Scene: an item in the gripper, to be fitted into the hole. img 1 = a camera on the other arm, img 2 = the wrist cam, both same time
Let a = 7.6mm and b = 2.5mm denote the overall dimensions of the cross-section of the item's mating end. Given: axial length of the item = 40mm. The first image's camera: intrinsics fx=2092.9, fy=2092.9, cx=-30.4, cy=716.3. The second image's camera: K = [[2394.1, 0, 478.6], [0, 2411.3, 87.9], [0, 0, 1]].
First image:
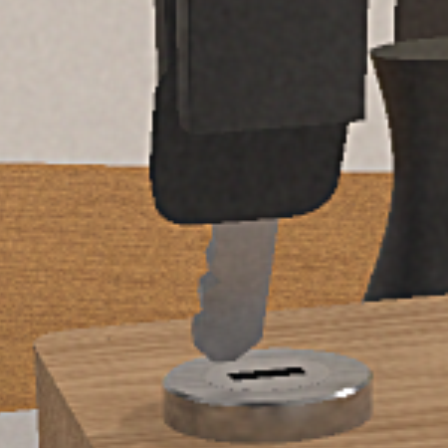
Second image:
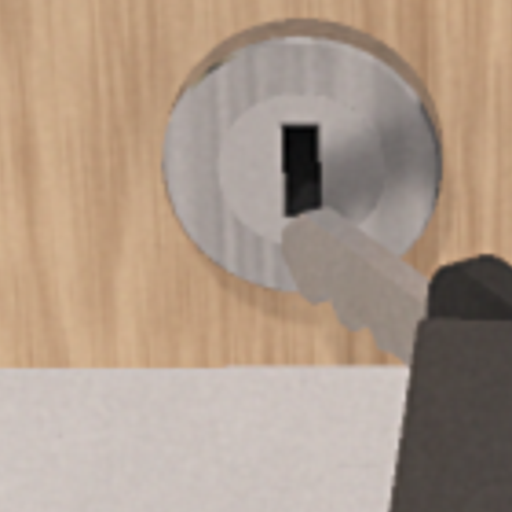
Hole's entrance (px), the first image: [267, 374]
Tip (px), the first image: [222, 353]
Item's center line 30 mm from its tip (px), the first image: [247, 144]
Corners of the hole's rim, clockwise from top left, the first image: [226, 374], [300, 367], [307, 374], [233, 381]
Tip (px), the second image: [295, 238]
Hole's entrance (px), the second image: [301, 170]
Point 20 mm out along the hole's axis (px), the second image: [285, 285]
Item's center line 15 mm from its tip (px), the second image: [396, 315]
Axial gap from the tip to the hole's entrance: 3 mm
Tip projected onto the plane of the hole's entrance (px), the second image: [297, 223]
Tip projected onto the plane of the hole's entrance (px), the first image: [222, 377]

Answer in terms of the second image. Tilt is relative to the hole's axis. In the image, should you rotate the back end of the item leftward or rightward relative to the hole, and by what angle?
Leftward, 34°

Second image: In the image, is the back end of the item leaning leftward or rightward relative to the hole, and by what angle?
Rightward, 34°

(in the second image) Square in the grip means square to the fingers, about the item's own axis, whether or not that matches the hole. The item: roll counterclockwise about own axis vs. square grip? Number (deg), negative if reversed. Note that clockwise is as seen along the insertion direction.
0

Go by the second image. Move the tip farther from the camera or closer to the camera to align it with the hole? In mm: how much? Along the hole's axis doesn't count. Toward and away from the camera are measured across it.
Closer, 5 mm
